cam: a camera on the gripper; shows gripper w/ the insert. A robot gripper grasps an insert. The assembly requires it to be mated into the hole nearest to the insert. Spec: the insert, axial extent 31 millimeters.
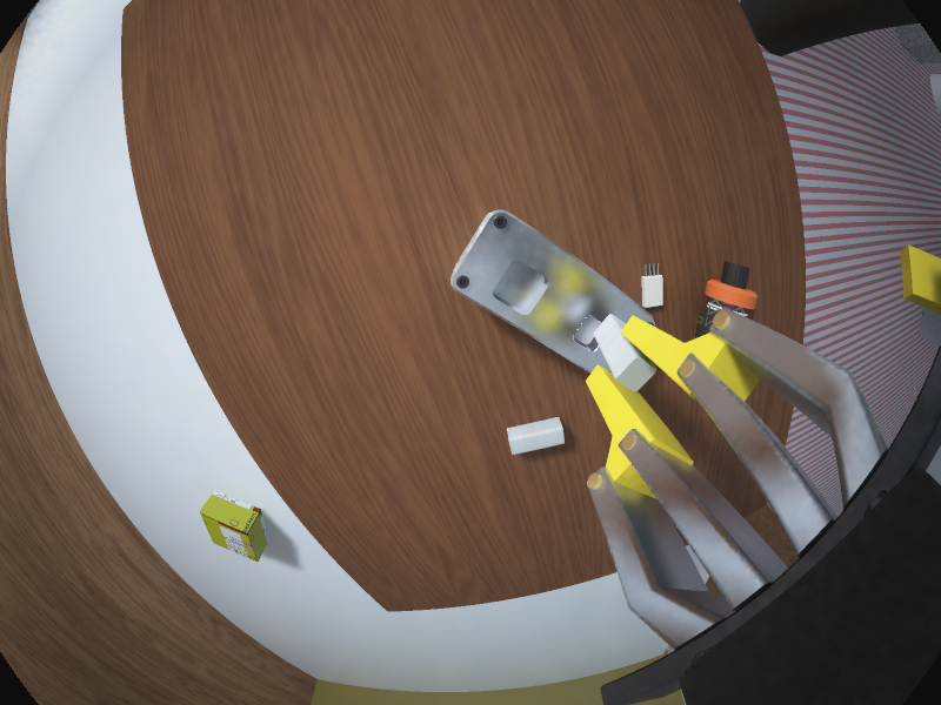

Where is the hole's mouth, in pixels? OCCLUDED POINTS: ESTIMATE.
[591, 334]

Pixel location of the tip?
[611, 330]

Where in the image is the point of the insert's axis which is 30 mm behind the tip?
[635, 373]

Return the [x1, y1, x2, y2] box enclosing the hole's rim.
[571, 314, 610, 353]

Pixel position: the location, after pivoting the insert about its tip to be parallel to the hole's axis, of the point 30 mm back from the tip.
[641, 358]

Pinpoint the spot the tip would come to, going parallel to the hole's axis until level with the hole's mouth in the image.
[602, 323]

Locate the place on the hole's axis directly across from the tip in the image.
[598, 342]

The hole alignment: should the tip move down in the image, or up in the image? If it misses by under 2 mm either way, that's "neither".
Down

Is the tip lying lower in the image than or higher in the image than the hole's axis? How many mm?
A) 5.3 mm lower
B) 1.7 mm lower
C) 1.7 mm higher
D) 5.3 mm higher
D

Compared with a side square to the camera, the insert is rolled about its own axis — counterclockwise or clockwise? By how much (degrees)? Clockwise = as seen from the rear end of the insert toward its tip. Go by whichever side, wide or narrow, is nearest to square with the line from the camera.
Counterclockwise, 21°

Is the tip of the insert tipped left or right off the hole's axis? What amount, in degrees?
Right, 1°

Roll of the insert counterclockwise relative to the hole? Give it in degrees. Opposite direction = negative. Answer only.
1

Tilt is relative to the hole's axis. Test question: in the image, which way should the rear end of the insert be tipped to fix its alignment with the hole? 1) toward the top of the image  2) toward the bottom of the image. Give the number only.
1

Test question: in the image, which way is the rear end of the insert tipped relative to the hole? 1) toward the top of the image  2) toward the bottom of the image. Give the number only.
2

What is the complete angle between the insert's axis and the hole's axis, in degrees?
12°
